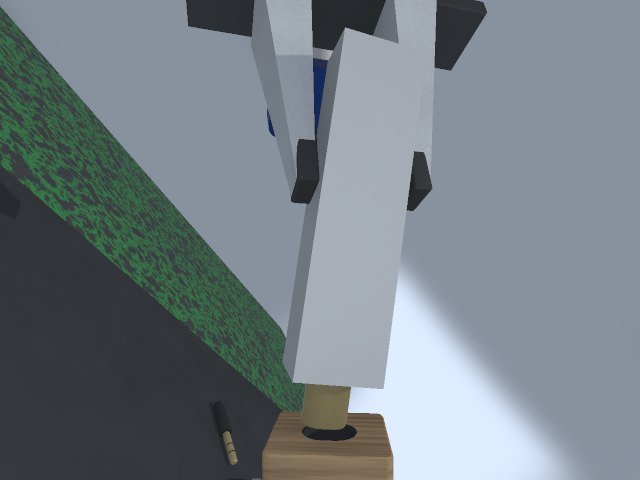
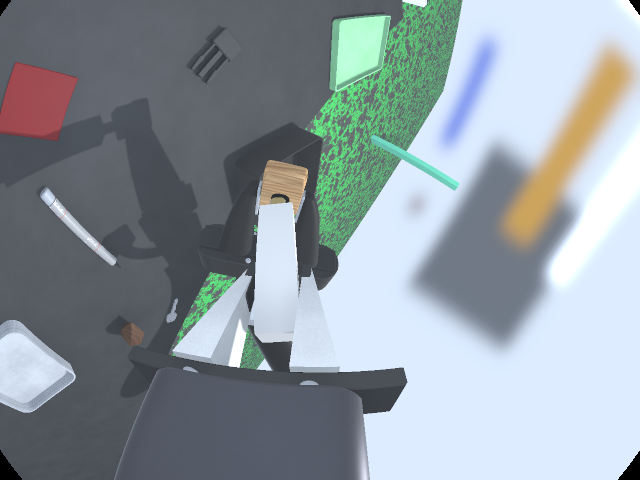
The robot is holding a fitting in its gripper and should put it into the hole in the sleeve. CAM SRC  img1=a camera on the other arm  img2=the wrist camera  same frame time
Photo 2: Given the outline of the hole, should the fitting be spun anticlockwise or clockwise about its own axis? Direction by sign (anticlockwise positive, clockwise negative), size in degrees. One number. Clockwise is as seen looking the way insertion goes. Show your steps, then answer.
Across its tip, its midline runs from [270, 202] to [285, 200]
Matched to the hole, that would run from [270, 200] to [285, 202]
So it's rolled about 17° anticlockwise
=> -17

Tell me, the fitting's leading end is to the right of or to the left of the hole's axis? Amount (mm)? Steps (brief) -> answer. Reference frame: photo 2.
Tip at [277, 201], hole at [280, 199]
Gap along the axis ≈ 2.0 mm
Pushed straight in, it lands at [278, 199]
Its miss has a component of 2.1 px to the left
Scale that way ≈ 1.55 px/mm
Offset = 2.1 / 1.55 = 1.4 mm
=> 1.4 mm left

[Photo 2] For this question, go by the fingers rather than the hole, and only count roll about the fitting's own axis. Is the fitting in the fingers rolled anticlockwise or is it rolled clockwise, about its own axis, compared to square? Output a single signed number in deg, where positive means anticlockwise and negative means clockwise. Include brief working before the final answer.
Across its tip, its midline runs from [270, 202] to [285, 200]
Square in the fingers, that would run from [270, 202] to [285, 200]
So it's rolled about 0°
=> 0

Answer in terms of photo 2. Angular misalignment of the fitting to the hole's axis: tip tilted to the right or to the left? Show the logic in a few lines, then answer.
Tip at [277, 201]
50 mm back along its center line: [277, 269]
If it were straight, that would be at [264, 269]
The difference has a component of 13.1 px to the right
At about 1.98 px/mm, that's 13.1 / 1.98 = 6.6 mm
Its rear end leans asin(6.6 / 50) = 8° that way, so its tip points to the left
=> Left
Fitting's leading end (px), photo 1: [323, 422]
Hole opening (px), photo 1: [329, 431]
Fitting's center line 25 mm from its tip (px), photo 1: [339, 309]
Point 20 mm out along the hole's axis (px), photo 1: [330, 339]
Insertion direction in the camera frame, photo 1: [-0.01, 1.00, -0.06]
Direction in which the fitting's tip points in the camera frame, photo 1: [-0.14, 0.99, -0.08]
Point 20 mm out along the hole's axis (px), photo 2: [275, 222]
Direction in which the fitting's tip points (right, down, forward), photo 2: [-0.12, -0.76, 0.64]
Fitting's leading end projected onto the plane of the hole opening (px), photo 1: [323, 432]
